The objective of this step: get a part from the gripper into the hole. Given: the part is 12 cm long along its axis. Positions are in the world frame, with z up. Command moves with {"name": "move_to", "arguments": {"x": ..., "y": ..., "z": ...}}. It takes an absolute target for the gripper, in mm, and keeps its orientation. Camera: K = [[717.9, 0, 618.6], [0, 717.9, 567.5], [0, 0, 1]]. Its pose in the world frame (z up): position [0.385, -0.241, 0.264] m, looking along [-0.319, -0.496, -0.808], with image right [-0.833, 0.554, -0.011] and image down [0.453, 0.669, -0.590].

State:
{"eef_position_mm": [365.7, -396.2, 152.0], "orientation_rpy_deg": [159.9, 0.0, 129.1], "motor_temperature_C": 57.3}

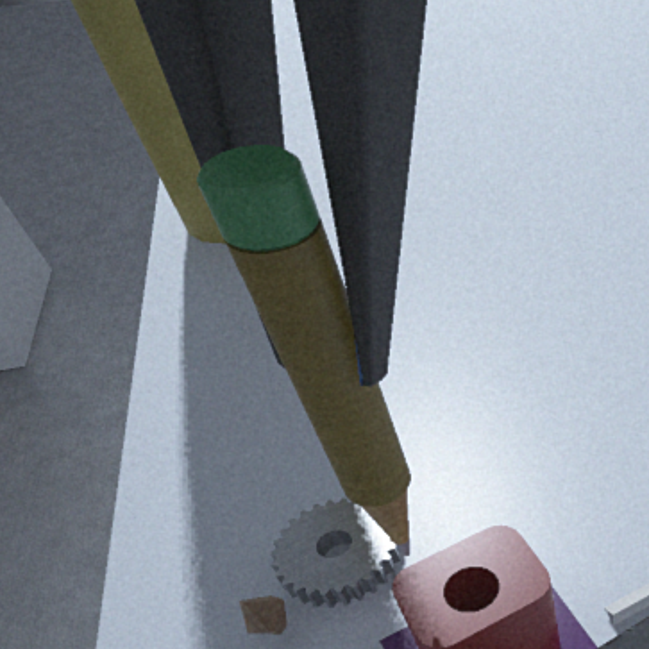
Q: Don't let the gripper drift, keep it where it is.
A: {"name": "move_to", "arguments": {"x": 365.7, "y": -396.2, "z": 152.0}}

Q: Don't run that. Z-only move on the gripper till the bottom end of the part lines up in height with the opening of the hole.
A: {"name": "move_to", "arguments": {"x": 365.7, "y": -396.2, "z": 131.5}}

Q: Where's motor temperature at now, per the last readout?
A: 57.3 C
